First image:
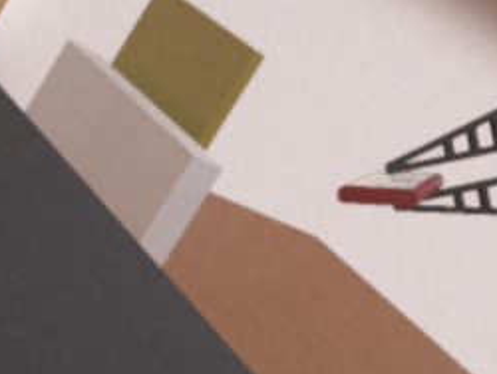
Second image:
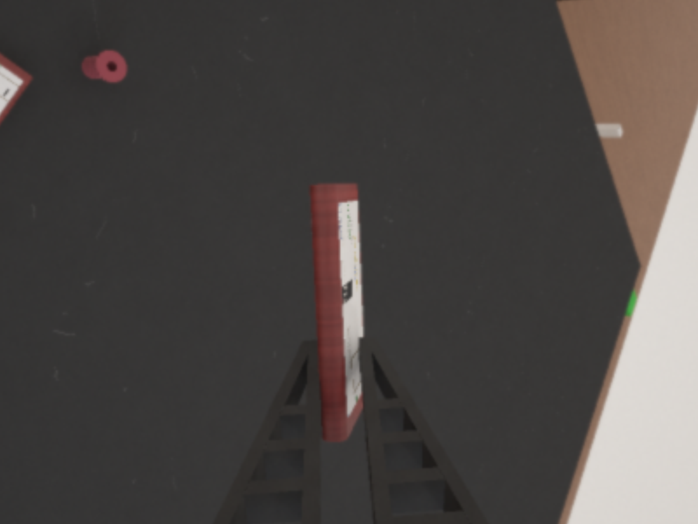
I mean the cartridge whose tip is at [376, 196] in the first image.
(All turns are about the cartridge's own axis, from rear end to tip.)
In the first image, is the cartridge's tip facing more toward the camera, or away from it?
Toward
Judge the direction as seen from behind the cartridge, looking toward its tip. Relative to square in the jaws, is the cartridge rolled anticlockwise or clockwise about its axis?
Anticlockwise
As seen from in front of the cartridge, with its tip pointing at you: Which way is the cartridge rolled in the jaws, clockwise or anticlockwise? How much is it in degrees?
14° clockwise
